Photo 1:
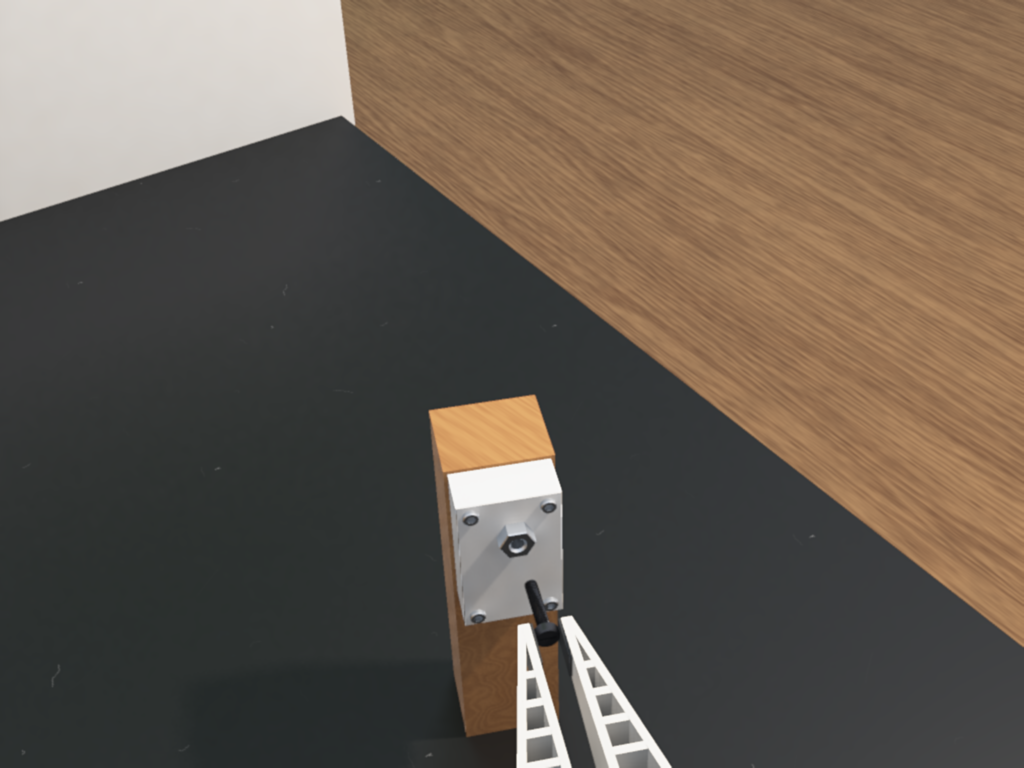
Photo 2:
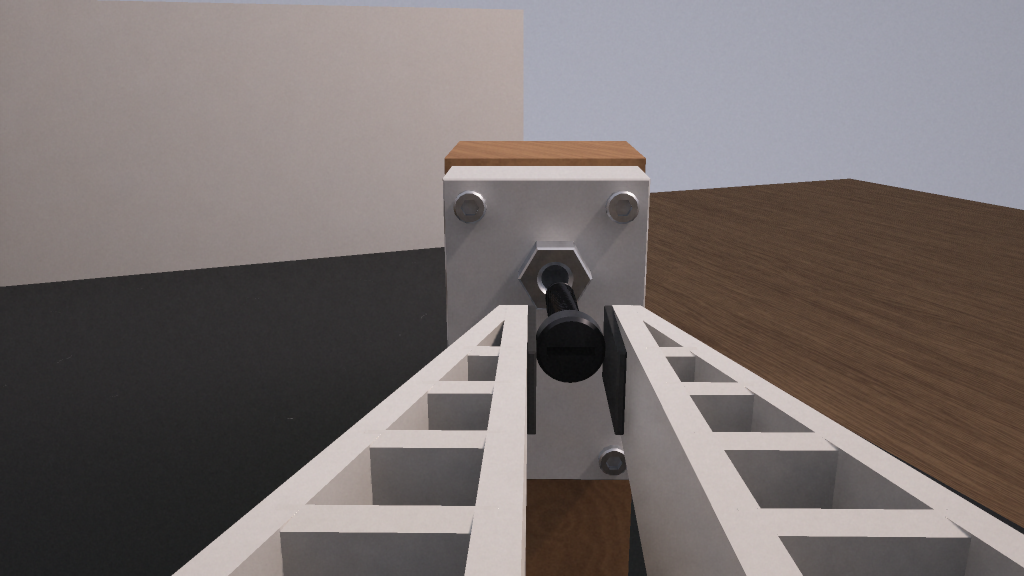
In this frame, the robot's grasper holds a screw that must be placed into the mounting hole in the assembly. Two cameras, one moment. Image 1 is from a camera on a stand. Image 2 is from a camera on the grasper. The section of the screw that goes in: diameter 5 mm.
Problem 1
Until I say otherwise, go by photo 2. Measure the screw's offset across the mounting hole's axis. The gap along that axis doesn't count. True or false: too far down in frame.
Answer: False
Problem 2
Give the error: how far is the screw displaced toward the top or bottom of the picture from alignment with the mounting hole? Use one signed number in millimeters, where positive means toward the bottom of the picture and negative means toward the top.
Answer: -3.9 mm
